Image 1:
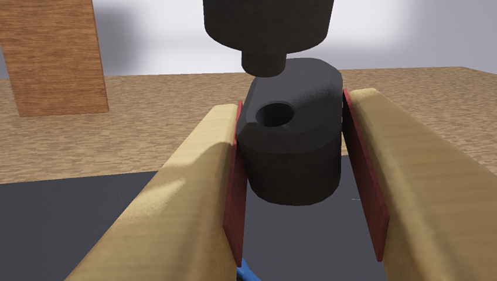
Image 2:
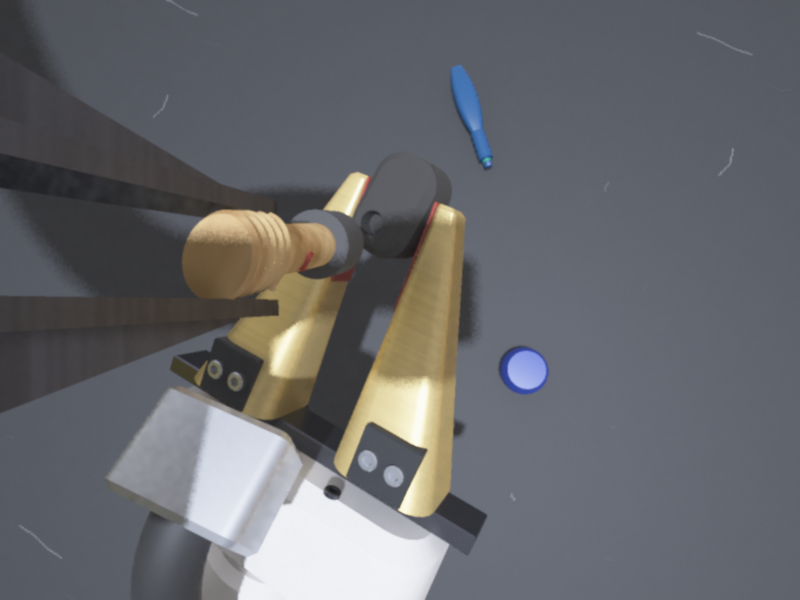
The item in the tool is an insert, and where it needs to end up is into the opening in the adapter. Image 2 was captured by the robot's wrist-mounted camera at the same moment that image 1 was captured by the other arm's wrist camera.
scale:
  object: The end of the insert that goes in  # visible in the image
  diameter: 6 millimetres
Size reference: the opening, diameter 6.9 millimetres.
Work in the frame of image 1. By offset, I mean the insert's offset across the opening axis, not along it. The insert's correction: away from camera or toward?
Away from the camera.
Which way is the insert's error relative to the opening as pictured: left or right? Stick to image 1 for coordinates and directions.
Left
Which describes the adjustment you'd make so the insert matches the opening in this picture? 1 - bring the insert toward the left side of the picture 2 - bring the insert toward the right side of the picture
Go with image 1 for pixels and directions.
2
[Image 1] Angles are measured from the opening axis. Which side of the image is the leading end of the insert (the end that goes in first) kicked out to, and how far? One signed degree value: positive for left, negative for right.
11°
